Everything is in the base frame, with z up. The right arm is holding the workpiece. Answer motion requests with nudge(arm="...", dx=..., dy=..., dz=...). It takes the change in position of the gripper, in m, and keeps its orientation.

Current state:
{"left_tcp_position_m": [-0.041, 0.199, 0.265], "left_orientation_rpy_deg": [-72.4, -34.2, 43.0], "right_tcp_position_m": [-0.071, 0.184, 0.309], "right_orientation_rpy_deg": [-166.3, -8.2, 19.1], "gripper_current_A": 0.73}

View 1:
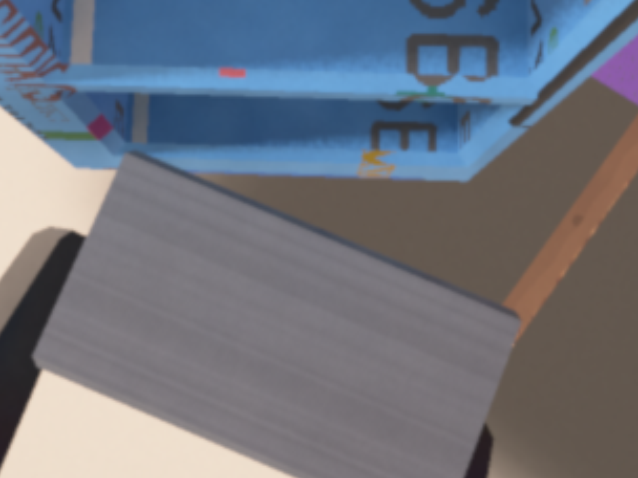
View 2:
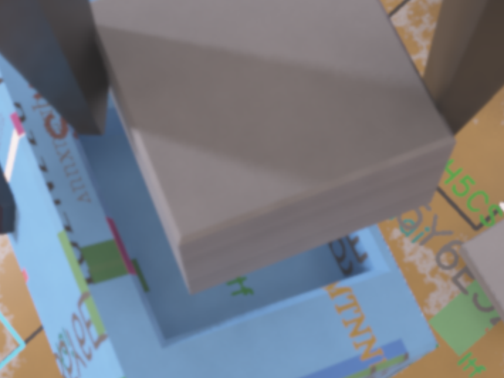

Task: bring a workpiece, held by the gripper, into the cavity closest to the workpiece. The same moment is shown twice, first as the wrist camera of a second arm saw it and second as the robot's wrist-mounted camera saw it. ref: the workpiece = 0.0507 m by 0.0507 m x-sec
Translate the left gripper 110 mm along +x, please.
nudge(arm="left", dx=0.110, dy=0.000, dz=0.000)
